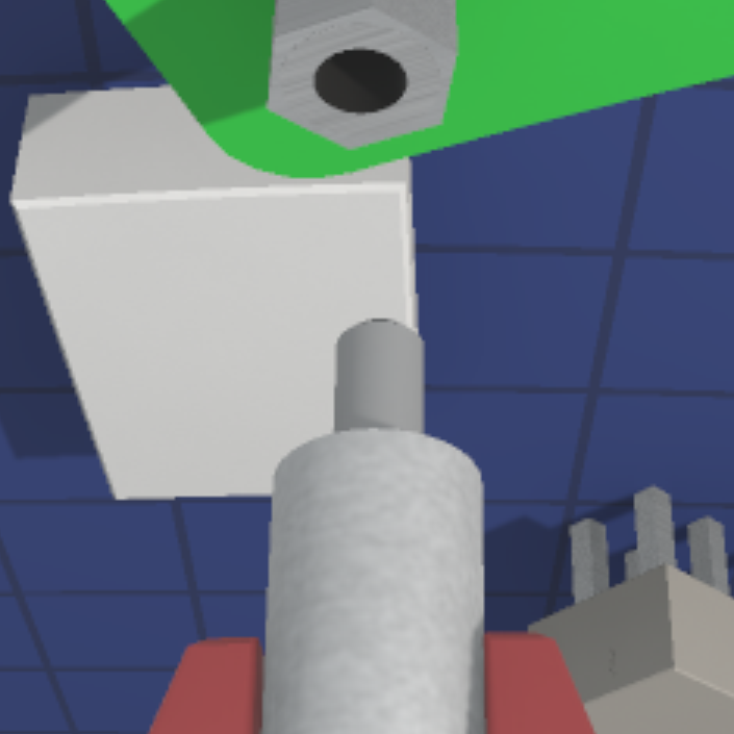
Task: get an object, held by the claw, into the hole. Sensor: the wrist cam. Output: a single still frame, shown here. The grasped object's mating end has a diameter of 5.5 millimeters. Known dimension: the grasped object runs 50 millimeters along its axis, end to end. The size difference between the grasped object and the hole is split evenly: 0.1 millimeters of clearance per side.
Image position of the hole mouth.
(360, 81)
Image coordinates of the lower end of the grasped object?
(380, 336)
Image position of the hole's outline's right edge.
(407, 82)
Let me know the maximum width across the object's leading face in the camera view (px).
61
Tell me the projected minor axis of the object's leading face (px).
35
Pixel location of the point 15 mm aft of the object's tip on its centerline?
(376, 543)
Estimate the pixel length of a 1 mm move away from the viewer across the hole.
11.4
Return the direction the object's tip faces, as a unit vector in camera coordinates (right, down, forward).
[-0.01, -0.92, 0.39]
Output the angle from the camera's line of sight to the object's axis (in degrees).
54
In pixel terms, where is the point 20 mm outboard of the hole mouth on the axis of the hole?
(354, 342)
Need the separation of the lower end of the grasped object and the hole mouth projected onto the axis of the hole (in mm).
10.3
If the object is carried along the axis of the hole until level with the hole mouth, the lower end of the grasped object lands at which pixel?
(381, 212)
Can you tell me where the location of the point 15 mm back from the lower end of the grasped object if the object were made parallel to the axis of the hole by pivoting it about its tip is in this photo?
(378, 542)
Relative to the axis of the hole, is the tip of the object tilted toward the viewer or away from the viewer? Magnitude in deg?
0°
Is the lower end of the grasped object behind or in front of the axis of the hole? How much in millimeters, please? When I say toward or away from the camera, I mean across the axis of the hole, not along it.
12.5 mm behind
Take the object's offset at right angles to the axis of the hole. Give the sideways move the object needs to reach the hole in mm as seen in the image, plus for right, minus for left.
-1.5 mm
